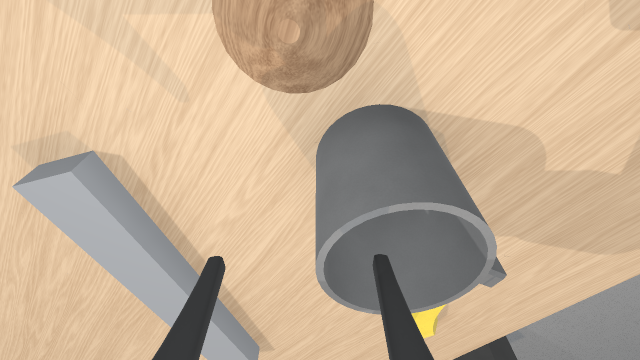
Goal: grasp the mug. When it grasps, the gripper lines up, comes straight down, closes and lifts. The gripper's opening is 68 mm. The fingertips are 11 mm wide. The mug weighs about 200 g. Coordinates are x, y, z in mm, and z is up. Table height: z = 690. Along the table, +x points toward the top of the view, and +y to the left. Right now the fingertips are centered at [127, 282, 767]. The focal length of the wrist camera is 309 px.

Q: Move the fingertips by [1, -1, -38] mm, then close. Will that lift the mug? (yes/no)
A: yes

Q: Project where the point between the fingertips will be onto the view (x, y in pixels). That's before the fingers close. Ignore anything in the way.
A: [303, 204]

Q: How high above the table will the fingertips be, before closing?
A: 39 mm

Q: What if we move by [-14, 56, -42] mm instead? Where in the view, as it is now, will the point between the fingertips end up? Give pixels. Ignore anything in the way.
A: [208, 218]

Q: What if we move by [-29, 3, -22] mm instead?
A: [296, 262]
